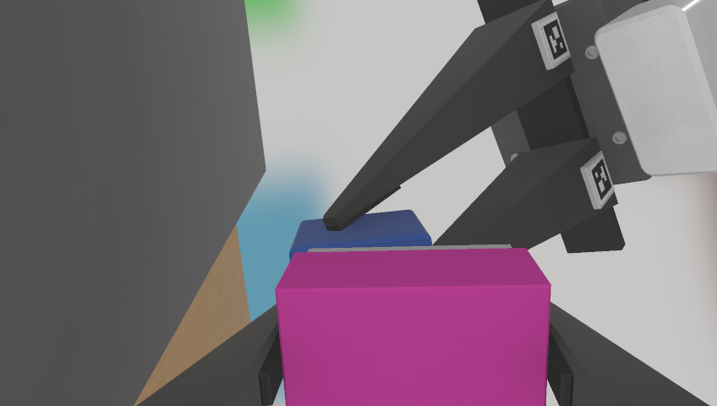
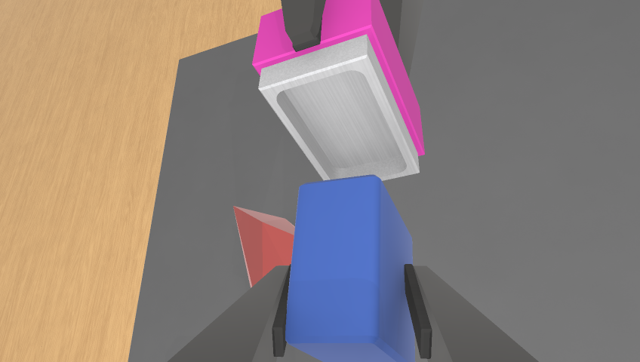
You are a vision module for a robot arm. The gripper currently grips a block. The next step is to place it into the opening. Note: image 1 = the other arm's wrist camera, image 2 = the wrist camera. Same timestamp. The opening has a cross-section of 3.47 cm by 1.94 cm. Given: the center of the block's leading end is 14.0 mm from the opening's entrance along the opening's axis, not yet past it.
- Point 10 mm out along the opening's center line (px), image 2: (345, 171)
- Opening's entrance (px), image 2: (346, 135)
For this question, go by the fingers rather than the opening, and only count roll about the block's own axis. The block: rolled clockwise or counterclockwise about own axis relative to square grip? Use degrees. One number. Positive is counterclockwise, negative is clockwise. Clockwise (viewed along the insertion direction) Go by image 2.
17.6
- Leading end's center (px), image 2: (360, 211)
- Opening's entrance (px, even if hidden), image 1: (409, 301)
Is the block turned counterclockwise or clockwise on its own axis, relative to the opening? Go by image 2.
Clockwise
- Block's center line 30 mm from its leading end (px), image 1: (359, 244)
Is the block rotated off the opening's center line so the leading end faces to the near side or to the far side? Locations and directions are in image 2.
Near side
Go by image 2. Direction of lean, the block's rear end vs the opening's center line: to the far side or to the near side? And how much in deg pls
Far side, 7.0°
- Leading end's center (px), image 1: (363, 277)
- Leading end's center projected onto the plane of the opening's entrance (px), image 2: (360, 162)
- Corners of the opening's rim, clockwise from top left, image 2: (271, 94), (360, 66), (409, 170), (335, 187)
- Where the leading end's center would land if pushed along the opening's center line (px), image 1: (359, 303)
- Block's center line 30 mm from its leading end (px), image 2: (356, 352)
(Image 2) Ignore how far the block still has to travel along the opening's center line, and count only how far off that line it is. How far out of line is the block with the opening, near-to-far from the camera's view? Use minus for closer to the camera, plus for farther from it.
+9.6 mm
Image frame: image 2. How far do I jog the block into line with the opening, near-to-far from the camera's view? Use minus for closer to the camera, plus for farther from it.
-9.6 mm
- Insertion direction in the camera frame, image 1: [-0.07, 0.25, -0.97]
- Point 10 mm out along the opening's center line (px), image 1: (408, 281)
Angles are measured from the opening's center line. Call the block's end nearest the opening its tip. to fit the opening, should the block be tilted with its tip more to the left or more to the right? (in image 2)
left
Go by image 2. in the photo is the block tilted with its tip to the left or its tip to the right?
right
